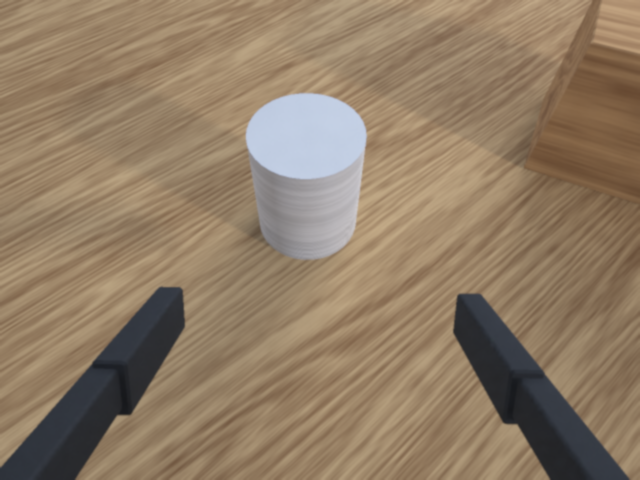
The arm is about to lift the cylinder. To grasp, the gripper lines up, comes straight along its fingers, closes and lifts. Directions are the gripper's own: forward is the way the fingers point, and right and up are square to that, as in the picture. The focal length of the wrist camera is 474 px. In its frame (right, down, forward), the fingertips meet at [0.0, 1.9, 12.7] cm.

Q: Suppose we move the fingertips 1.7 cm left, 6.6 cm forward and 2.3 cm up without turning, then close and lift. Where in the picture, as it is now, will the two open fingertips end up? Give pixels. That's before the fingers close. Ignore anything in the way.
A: [184, 179] and [370, 183]

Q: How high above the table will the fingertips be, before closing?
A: 3.4 cm

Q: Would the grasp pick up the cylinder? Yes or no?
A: Yes
